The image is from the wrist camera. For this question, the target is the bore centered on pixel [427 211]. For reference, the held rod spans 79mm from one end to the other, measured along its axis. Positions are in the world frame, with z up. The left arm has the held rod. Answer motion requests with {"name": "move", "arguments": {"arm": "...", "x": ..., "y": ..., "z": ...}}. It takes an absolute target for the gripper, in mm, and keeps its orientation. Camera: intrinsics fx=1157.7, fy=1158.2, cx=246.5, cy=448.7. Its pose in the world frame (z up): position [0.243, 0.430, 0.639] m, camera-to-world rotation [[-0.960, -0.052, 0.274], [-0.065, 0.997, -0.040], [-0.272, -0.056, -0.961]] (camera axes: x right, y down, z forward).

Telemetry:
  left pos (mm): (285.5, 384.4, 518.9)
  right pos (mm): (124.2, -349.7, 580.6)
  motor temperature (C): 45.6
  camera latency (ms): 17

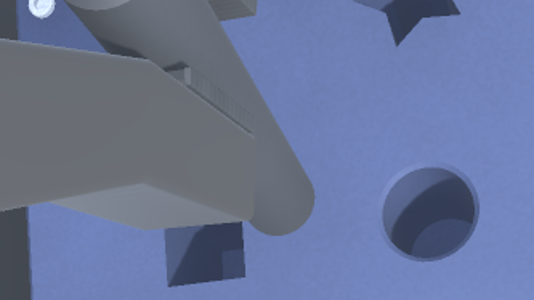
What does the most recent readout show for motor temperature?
45.6 C
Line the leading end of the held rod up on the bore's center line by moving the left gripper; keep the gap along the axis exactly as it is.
{"name": "move", "arguments": {"arm": "left", "x": 264.3, "y": 383.6, "z": 518.9}}
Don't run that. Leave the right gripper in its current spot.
{"name": "move", "arguments": {"arm": "right", "x": 124.2, "y": -349.7, "z": 580.6}}
